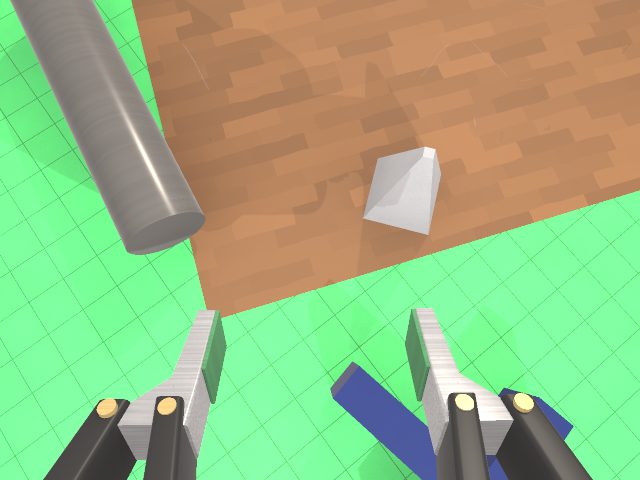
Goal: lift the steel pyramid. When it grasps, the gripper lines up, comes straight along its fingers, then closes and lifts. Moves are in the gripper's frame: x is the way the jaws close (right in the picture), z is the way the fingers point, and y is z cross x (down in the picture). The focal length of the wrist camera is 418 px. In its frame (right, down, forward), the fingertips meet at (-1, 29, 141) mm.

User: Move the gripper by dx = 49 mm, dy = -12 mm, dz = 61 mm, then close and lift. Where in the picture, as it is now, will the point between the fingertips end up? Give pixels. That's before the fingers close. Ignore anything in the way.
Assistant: (426, 199)

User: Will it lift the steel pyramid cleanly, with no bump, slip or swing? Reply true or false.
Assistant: false
